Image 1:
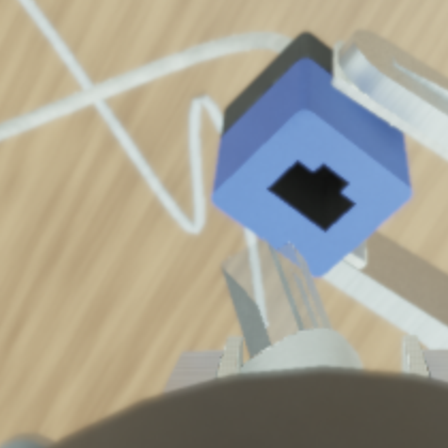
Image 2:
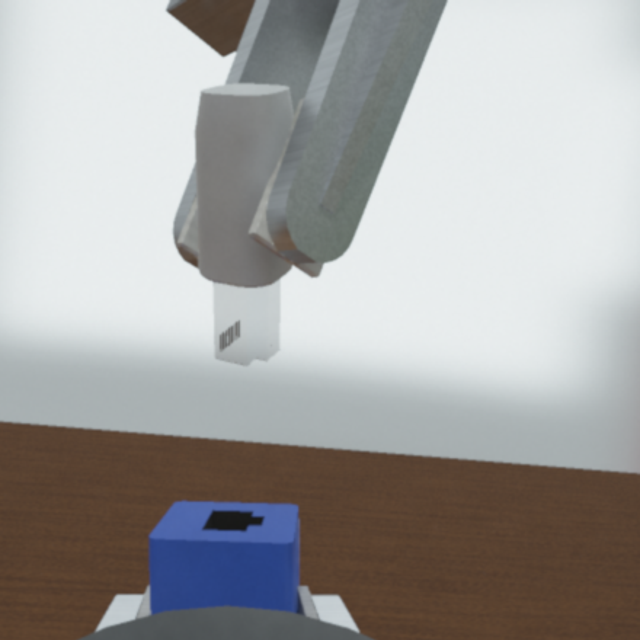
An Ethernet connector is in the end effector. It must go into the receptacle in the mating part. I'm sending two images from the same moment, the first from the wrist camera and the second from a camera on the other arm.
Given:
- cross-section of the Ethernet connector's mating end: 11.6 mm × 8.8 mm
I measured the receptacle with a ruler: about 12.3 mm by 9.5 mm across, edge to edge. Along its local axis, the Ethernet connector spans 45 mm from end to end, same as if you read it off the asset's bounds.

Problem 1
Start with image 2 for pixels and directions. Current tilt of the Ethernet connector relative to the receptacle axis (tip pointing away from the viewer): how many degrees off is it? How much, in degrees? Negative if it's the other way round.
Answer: 23
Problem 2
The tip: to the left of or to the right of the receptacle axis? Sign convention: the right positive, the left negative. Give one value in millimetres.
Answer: 3.3
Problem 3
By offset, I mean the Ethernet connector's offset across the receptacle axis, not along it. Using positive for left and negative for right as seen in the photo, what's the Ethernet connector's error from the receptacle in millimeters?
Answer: -3.3 mm
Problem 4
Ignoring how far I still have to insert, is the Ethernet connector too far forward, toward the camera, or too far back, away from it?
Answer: It's too far back.
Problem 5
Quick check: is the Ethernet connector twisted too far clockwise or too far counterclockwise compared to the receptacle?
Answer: clockwise
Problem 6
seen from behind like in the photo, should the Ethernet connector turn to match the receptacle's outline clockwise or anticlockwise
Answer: anticlockwise
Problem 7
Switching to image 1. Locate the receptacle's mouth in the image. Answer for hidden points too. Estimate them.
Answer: [311, 196]
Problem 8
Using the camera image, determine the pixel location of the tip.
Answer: [261, 270]
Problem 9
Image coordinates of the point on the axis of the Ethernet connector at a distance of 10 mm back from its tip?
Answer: [283, 334]
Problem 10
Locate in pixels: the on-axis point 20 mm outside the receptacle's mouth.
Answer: [311, 281]
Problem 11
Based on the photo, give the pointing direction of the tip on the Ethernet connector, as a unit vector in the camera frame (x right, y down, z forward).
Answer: [-0.31, -0.57, 0.76]
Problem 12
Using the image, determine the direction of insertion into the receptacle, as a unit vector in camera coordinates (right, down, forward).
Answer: [0.01, -0.40, 0.92]
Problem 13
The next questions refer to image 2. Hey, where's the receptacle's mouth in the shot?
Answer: [228, 520]
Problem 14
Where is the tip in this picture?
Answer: [246, 350]
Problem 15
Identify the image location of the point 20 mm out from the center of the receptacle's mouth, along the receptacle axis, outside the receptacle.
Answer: [227, 402]
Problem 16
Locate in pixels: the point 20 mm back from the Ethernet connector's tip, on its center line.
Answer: [245, 244]
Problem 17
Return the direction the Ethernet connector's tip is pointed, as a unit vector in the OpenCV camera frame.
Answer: [0.02, 0.90, 0.43]
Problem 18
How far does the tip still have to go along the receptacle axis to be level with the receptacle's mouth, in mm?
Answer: 28.3 mm
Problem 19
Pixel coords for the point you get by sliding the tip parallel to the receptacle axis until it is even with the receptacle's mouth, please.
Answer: [247, 504]
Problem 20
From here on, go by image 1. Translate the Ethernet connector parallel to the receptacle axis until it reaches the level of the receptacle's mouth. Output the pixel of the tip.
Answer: [269, 149]
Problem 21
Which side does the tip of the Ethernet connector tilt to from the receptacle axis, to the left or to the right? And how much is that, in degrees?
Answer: 19° left
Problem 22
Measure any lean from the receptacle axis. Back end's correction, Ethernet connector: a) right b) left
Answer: b
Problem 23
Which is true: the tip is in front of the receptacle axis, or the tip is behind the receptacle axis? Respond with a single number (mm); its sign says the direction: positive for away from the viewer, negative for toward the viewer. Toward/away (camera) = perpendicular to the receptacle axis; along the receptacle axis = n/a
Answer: -8.3
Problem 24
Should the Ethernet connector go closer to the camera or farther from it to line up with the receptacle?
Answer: Farther
